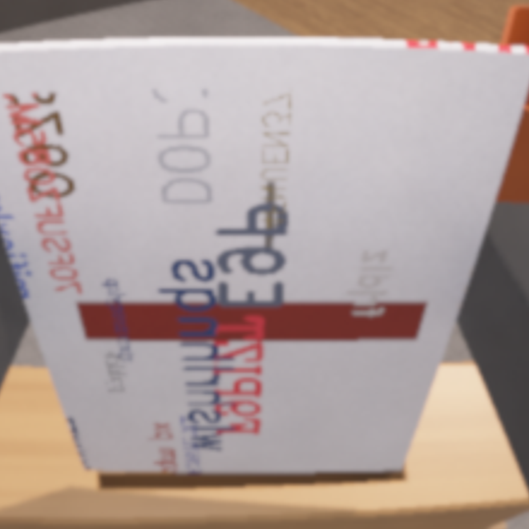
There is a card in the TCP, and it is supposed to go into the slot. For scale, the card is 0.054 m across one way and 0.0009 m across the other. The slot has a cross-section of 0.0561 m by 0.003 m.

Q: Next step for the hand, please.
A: Swing the card's rear end 6° right and 13° down in the image, pivoting on its leading end. Turn it 4° counterclockwise, as seen from its rear end. Move the card 3 mm right. Then push it straight in.
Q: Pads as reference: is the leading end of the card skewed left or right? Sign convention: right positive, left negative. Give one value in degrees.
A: 0
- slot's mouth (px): x=254, y=478
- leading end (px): x=243, y=470
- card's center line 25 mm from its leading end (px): x=243, y=395
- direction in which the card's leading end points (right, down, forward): [0.00, 0.61, 0.79]
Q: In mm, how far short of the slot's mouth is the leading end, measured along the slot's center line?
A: Unclear from nearly end-on: about 4 to 20 mm. A side view would help.
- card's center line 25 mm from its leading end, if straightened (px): x=262, y=433
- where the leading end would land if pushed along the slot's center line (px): x=237, y=480
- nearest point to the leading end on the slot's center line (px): x=261, y=468
